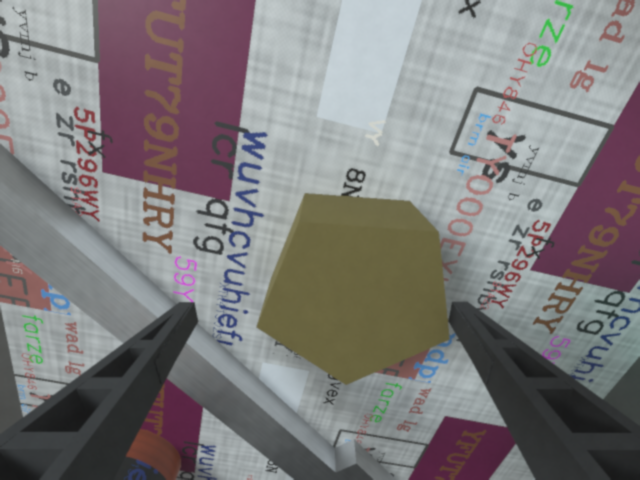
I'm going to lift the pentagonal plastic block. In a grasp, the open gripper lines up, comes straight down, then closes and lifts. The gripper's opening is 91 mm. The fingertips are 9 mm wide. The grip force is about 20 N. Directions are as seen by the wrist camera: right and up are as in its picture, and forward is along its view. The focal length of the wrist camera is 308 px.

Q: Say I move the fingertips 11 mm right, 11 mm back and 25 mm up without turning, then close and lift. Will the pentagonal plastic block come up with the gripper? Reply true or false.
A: true

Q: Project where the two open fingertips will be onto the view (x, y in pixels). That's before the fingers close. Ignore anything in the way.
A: (218, 244) and (498, 242)

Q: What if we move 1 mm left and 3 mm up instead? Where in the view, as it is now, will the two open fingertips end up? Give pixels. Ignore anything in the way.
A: (194, 302) and (447, 302)

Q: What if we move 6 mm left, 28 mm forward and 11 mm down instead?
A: (207, 322) and (409, 321)

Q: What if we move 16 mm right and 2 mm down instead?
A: (242, 317) and (495, 316)

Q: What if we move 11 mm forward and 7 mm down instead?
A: (207, 323) and (436, 322)

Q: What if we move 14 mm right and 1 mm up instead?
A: (236, 309) and (489, 309)

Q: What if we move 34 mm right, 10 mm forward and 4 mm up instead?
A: (293, 296) and (525, 296)
